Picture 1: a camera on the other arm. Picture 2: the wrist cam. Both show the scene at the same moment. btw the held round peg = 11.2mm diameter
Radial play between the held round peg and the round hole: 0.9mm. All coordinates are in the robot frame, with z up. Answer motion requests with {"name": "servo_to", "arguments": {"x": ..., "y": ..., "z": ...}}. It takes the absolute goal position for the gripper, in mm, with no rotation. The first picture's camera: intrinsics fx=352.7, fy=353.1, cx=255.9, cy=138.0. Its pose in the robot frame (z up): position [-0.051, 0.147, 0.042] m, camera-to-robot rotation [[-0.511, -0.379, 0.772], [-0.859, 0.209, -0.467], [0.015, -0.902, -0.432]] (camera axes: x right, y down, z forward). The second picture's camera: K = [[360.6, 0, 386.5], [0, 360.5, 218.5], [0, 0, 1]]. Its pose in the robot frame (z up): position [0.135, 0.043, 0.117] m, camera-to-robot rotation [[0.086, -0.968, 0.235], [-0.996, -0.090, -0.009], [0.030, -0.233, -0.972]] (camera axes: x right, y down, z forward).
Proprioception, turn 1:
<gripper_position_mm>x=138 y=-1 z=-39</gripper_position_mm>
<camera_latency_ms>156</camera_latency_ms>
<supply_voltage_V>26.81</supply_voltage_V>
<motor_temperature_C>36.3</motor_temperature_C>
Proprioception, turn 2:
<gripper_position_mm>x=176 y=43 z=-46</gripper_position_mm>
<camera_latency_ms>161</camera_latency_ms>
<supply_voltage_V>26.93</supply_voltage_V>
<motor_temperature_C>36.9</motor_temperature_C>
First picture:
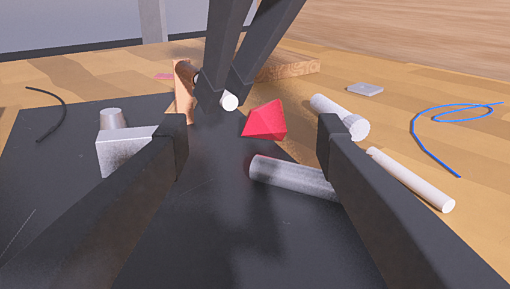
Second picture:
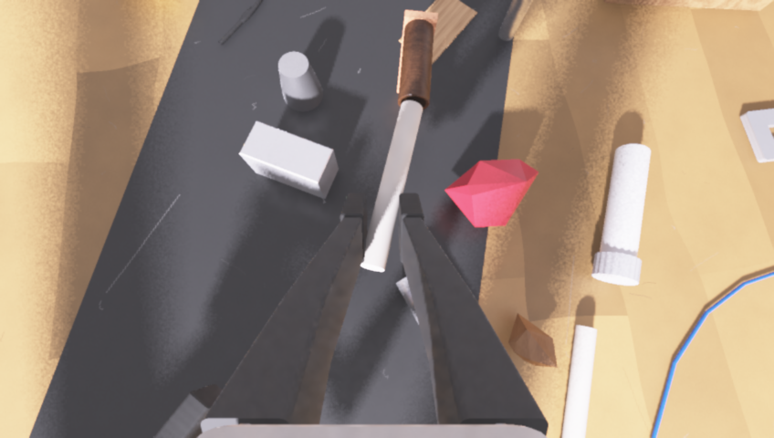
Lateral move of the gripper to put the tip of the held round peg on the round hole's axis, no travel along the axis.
{"name": "servo_to", "arguments": {"x": 176, "y": 42, "z": -47}}
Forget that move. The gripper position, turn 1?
x=138 y=-1 z=-39
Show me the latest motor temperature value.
36.9 C
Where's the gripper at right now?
x=176 y=43 z=-46
